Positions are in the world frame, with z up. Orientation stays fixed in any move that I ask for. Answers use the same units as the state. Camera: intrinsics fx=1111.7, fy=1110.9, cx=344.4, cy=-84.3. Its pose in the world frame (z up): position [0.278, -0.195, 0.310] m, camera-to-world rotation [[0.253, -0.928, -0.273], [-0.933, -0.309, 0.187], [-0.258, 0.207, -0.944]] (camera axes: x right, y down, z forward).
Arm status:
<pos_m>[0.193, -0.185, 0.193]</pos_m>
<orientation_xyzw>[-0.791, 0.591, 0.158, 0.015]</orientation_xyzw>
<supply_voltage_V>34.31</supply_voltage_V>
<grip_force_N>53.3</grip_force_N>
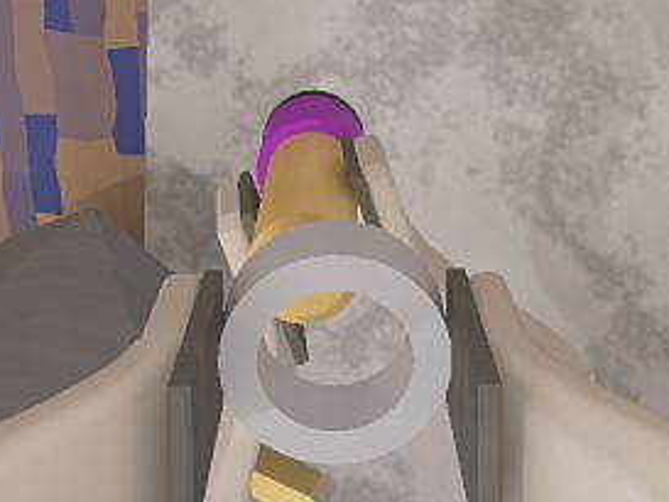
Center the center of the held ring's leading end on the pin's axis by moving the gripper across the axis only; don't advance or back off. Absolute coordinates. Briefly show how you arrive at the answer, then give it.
Now at [0.193, -0.185, 0.193]
Move by [-0.006, 0.003, 0.002]
x: 0.193 - 0.006 = 0.187
y: -0.185 + 0.003 = -0.182
z: 0.193 + 0.002 = 0.195
Answer: [0.187, -0.182, 0.195]
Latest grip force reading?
53.3 N
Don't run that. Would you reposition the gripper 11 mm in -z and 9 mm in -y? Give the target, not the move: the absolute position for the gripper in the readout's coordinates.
[0.193, -0.194, 0.182]
